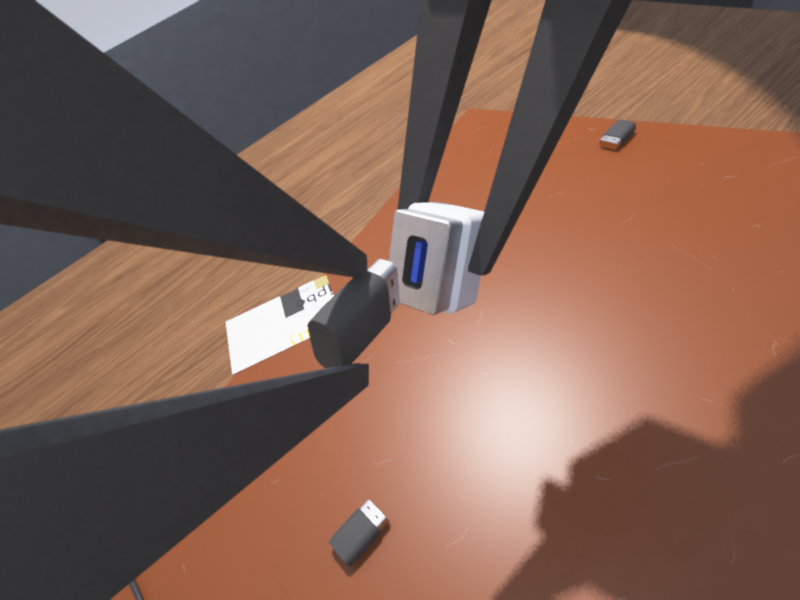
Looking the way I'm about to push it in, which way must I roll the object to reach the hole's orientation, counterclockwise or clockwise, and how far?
Counterclockwise, 3.0°.

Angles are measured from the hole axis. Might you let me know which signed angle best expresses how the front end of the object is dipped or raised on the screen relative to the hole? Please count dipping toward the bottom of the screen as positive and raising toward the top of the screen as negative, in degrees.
-23.1°

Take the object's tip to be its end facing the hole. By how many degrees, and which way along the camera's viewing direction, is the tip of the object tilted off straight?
6.5° toward the camera

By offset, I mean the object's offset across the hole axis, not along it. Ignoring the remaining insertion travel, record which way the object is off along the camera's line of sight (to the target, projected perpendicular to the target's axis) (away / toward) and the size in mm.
Away, 1 mm

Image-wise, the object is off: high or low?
Low

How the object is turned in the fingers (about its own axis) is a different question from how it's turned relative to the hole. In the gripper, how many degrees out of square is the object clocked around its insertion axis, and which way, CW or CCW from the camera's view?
23.6° CW
